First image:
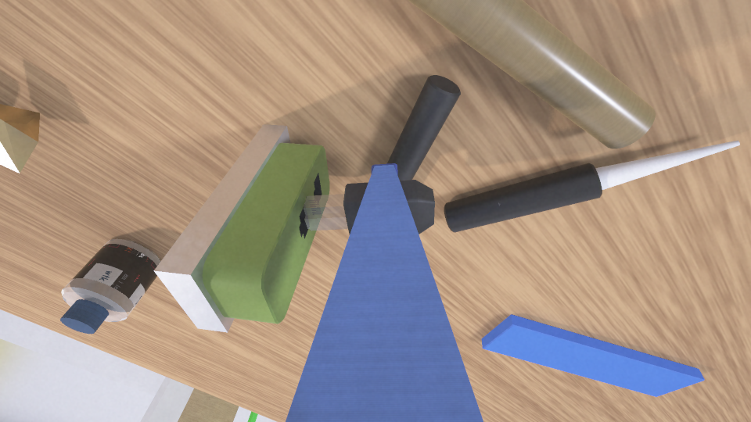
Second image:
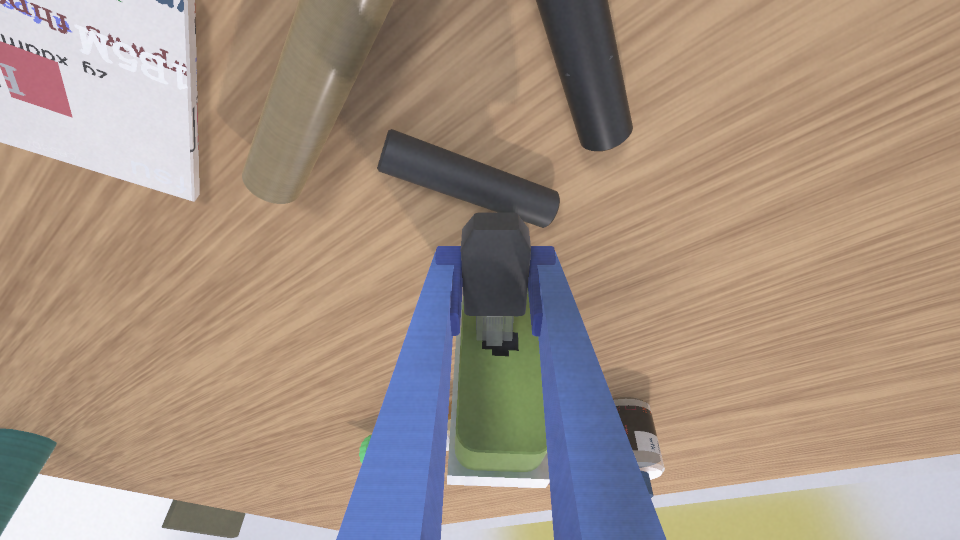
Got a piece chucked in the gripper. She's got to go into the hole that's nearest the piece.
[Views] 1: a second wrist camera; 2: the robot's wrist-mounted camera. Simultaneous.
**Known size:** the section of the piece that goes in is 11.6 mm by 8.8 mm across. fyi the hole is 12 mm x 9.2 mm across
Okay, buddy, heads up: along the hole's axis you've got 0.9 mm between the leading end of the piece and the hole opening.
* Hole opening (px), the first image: (304, 221)
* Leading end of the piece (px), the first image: (307, 213)
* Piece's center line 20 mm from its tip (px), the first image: (361, 210)
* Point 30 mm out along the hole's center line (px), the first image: (384, 228)
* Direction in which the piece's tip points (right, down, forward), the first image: [-1.00, 0.05, 0.07]
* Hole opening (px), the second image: (500, 340)
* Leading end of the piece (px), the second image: (494, 333)
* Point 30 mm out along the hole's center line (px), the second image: (510, 285)
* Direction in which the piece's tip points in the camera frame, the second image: [0.01, 0.73, 0.68]
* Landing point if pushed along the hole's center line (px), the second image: (494, 334)
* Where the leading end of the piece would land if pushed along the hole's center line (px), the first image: (305, 213)

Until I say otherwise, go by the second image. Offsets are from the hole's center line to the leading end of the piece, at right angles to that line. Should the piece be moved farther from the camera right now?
No

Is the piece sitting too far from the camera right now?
Yes

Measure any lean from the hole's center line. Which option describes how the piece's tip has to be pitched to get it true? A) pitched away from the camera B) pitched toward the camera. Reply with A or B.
A

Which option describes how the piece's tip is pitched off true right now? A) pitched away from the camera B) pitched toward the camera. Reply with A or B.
B

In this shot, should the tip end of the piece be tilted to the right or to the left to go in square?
It should be tilted to the left.

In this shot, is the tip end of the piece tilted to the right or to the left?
It's tilted to the right.

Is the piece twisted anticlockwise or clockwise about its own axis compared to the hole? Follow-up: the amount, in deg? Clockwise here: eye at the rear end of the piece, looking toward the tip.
0 degrees

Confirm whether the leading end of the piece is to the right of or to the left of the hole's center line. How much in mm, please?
2 mm left

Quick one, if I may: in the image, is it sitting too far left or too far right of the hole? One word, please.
left
